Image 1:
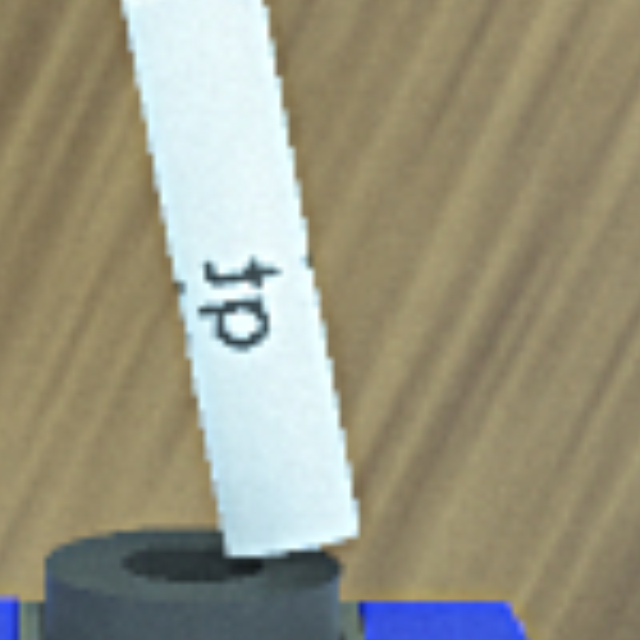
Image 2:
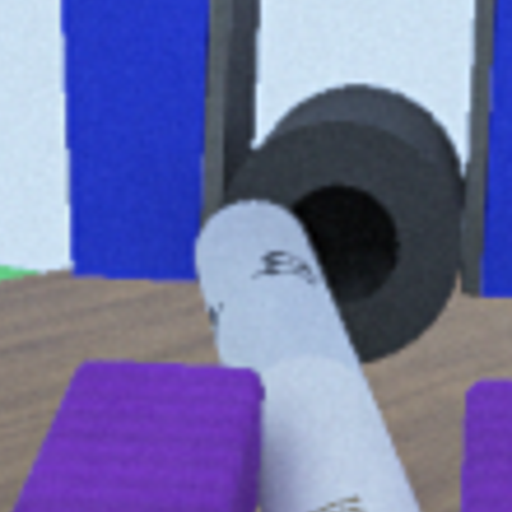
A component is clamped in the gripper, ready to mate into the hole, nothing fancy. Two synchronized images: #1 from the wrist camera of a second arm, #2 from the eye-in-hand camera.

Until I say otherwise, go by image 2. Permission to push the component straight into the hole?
No. Tilt the component's tail end 11° to the left and 8° toward the top of the picture, pivoting on its tip. Move the component 5.6 mm to the right and 0.6 mm toward the top of the picture. Then slide it straight in.
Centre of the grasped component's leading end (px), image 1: [293, 542]
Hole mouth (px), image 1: [192, 563]
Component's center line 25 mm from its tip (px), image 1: [210, 93]
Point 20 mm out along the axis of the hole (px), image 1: [198, 200]
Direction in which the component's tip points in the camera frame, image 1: [0.19, 0.98, 0.11]
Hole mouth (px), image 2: [338, 244]
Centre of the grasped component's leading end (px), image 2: [252, 255]
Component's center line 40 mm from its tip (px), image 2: [331, 490]
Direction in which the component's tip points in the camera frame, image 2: [-0.18, -0.36, 0.92]
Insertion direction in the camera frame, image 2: [0.01, -0.22, 0.98]
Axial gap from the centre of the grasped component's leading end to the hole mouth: 1.0 mm
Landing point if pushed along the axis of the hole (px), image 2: [253, 253]
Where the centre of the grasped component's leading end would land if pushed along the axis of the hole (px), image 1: [292, 560]
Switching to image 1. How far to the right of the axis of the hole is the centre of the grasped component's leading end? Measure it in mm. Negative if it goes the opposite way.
5.5
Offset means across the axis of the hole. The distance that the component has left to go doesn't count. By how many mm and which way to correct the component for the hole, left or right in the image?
5.5 mm left
